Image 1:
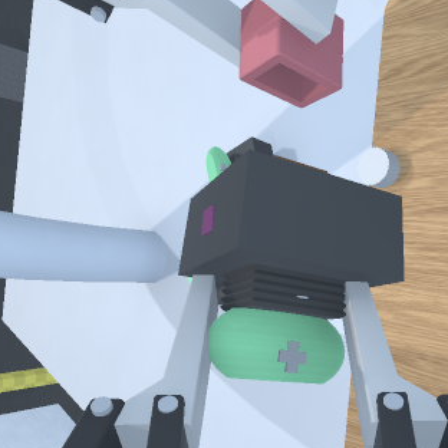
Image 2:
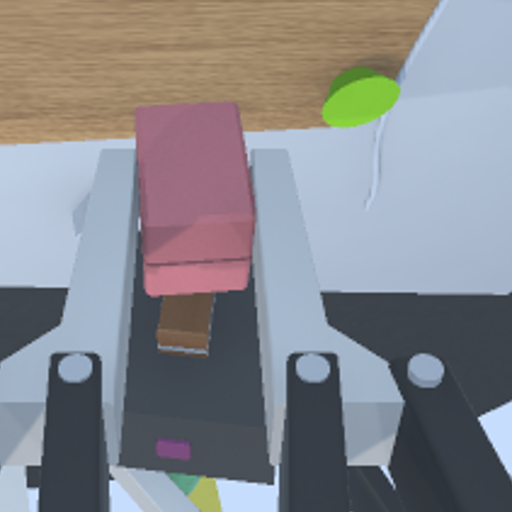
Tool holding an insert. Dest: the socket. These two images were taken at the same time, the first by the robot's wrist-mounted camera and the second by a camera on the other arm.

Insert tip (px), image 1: (292, 169)
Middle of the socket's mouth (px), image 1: (291, 84)
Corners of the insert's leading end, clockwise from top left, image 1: (258, 166), (275, 154), (327, 171), (308, 181)
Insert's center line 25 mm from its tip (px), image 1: (287, 244)
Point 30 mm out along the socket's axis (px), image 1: (288, 175)
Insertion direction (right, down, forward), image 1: [0.03, -1.00, 0.06]
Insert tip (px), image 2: (187, 296)
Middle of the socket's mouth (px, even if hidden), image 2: (190, 233)
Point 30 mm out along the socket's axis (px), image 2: (187, 308)
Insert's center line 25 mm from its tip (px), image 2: (188, 353)
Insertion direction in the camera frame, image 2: [0.02, -0.61, -0.79]
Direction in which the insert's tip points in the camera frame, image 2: [0.00, -0.67, -0.75]
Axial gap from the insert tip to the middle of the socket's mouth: 27.6 mm
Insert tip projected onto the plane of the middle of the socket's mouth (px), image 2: (190, 226)
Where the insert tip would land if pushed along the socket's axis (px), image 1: (295, 86)
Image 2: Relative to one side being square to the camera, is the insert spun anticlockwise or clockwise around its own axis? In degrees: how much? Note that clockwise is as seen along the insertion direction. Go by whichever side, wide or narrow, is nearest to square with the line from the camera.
Anticlockwise, 8°
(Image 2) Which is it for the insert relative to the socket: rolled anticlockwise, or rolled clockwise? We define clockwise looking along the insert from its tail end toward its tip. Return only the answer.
Anticlockwise
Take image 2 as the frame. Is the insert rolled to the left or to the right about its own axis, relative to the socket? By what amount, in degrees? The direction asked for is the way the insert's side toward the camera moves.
Left, 13°
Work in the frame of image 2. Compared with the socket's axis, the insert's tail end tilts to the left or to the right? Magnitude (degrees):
Right, 1°
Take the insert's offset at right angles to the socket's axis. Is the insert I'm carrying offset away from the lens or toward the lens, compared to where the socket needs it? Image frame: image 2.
It's offset away from the lens.
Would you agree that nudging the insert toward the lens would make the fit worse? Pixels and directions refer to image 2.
No
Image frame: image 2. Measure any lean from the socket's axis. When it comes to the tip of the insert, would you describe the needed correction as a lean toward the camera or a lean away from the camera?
Toward
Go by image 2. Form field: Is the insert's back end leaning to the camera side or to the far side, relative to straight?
The back end leans 4° to the camera side.
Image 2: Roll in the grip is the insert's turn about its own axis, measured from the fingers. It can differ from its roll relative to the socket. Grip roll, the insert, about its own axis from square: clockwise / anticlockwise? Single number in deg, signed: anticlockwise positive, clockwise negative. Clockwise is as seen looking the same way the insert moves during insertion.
-29
